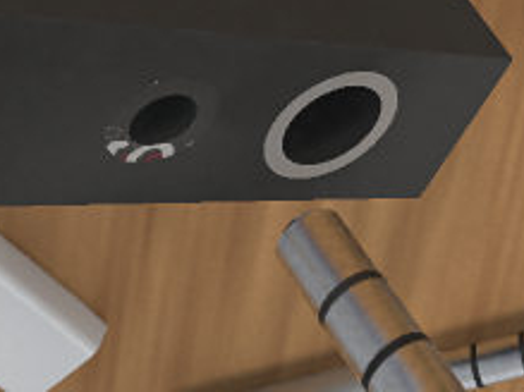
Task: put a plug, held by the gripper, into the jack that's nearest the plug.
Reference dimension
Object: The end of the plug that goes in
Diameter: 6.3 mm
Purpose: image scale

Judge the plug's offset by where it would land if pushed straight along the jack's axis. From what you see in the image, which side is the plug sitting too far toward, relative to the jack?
The right

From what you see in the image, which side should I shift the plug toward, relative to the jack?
The left

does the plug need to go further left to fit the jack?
yes

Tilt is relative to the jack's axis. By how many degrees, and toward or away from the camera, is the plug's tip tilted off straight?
3 degrees, away from the camera.

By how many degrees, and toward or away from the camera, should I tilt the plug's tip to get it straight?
3 degrees, toward the camera.

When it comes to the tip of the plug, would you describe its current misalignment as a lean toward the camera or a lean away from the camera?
Away

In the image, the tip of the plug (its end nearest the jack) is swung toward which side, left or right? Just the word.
left

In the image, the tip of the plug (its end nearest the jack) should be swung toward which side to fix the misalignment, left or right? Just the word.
right
